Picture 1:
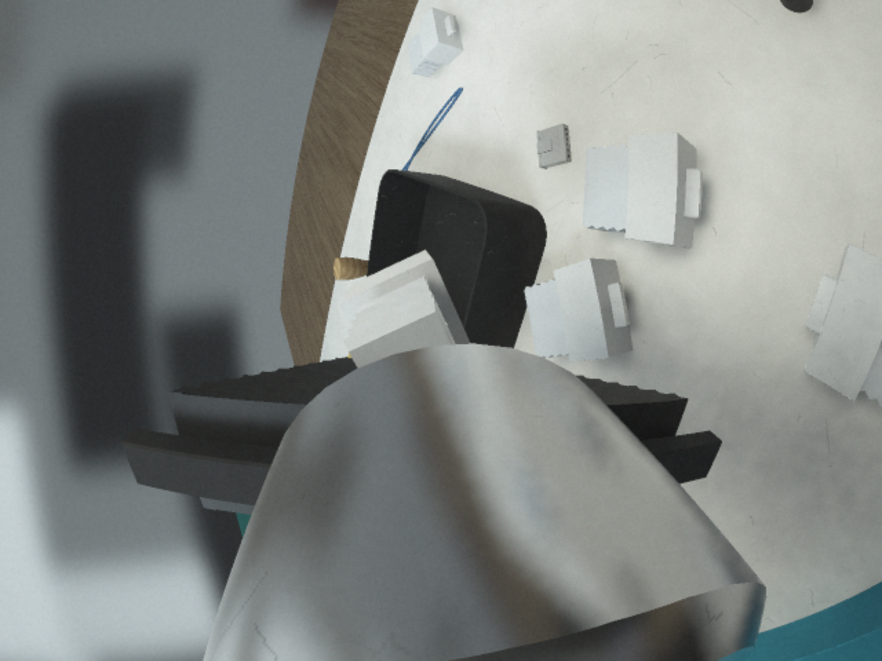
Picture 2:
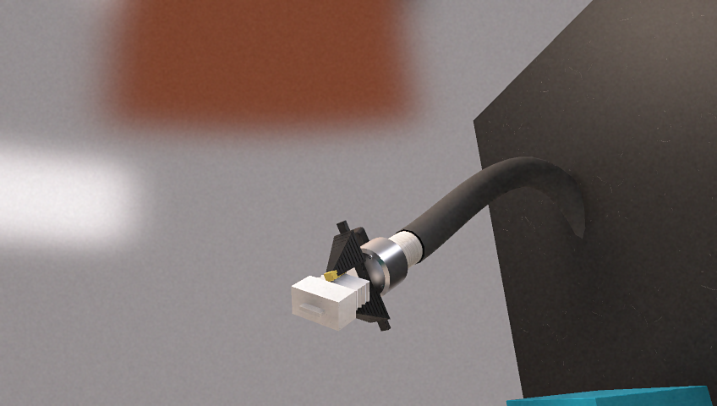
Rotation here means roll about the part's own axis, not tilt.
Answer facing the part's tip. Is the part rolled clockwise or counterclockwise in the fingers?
Clockwise
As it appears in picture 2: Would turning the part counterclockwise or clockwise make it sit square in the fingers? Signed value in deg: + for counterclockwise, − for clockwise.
28
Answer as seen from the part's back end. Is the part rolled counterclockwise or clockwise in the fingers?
Counterclockwise
